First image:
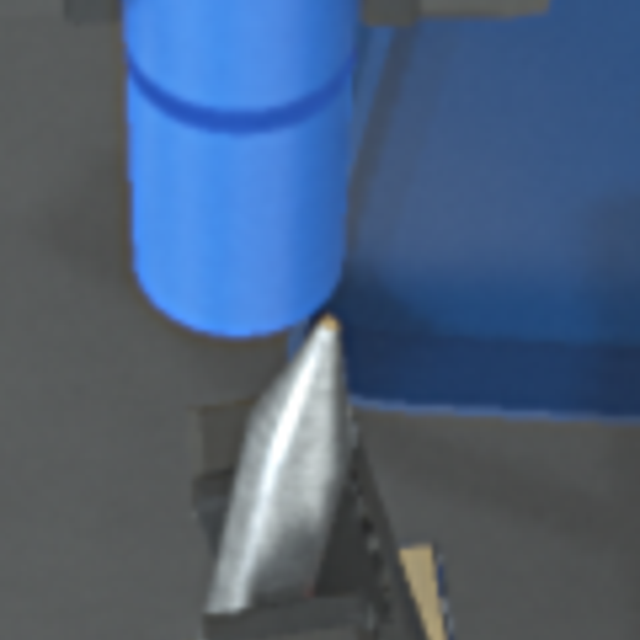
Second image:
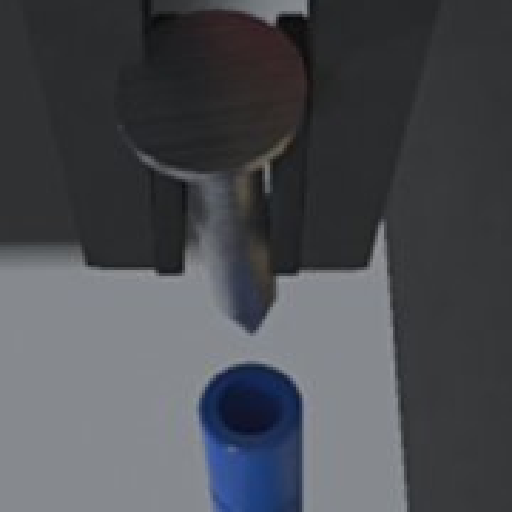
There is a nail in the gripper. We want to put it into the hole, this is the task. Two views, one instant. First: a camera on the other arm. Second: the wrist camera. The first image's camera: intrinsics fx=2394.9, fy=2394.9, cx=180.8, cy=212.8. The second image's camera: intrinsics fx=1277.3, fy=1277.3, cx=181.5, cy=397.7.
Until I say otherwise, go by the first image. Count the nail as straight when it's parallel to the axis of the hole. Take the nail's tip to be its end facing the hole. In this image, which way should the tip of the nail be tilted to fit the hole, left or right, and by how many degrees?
Left, 8 degrees
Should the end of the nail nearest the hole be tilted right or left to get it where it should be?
left
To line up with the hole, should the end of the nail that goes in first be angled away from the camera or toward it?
toward
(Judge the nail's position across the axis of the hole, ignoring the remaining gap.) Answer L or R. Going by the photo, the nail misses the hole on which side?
R
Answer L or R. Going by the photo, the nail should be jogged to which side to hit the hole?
L
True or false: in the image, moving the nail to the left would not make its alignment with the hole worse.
True
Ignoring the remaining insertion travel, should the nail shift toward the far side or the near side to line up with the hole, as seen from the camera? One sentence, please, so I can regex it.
It should shift toward the near side.
